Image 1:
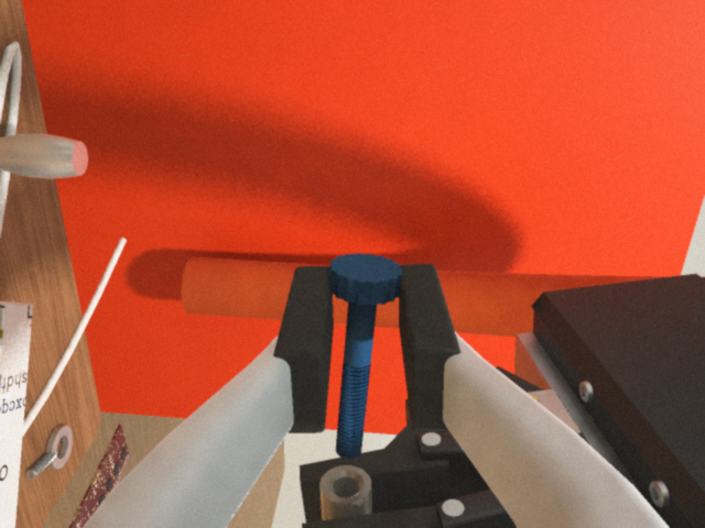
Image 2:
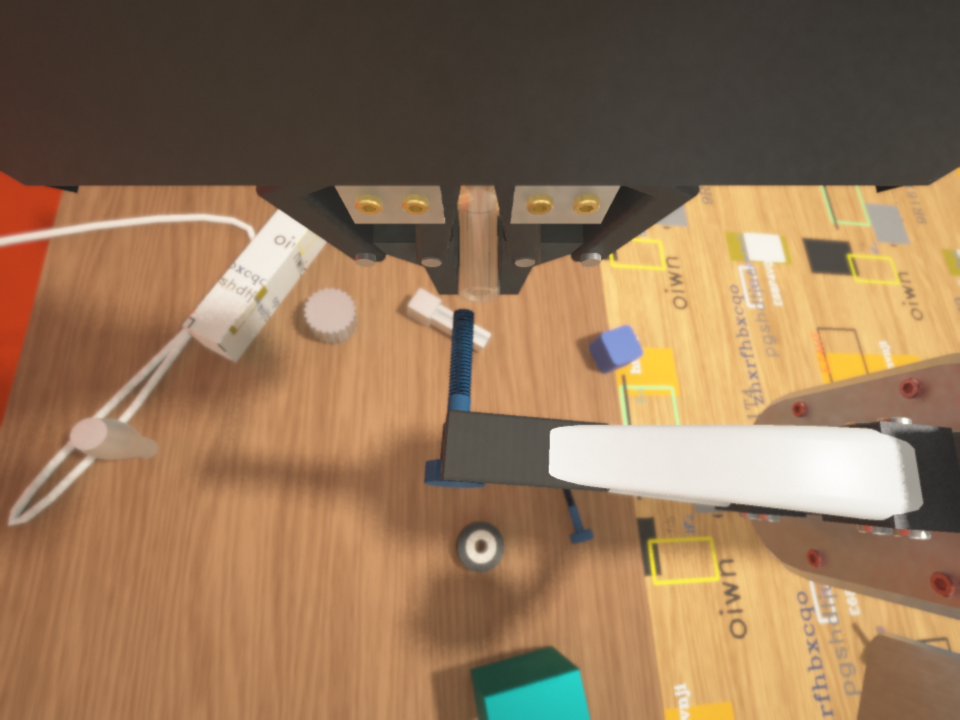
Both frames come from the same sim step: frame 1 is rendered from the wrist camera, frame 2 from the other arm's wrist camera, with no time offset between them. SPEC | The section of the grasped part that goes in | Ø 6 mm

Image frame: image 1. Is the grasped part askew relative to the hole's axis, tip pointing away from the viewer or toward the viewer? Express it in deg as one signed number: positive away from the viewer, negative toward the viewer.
-3

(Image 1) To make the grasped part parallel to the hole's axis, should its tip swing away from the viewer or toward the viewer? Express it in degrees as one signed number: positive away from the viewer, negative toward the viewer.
3

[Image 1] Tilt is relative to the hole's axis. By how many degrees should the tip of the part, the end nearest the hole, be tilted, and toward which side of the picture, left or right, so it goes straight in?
6° to the right

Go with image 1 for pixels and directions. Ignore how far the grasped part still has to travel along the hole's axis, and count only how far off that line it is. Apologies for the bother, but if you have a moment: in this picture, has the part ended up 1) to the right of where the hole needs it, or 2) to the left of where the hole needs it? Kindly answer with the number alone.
1

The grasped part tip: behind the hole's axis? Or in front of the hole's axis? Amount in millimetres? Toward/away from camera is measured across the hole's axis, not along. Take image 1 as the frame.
Behind, 4.1 mm

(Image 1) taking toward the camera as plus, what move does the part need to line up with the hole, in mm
+4.1 mm
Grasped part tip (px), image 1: [348, 451]
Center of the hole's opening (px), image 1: [345, 483]
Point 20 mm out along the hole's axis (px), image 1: [342, 410]
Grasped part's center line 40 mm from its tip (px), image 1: [364, 288]
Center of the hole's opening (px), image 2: [478, 295]
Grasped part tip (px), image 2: [463, 313]
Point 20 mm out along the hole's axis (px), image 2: [479, 366]
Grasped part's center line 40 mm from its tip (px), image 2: [455, 464]
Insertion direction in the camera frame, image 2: [-0.01, -0.97, 0.25]
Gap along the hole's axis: 5.6 mm
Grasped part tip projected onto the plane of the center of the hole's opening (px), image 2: [463, 293]
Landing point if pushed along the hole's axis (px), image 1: [349, 470]

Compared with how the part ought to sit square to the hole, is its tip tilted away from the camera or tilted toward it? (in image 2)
Away from the camera
